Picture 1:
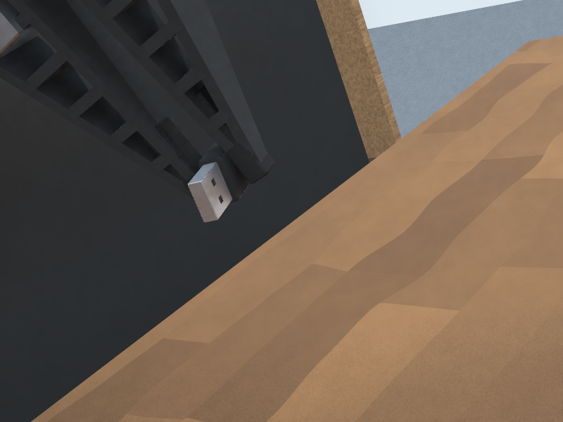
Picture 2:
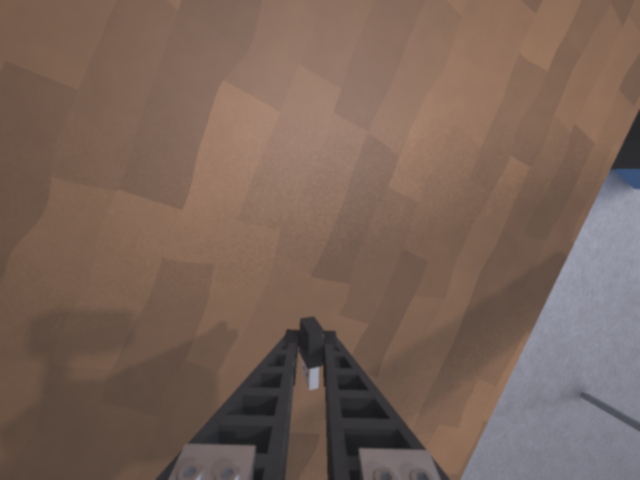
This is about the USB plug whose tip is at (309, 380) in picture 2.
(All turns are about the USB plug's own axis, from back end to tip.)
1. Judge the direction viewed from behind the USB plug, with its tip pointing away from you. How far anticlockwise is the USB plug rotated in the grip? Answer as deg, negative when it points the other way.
20

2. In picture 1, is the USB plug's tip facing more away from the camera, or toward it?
toward
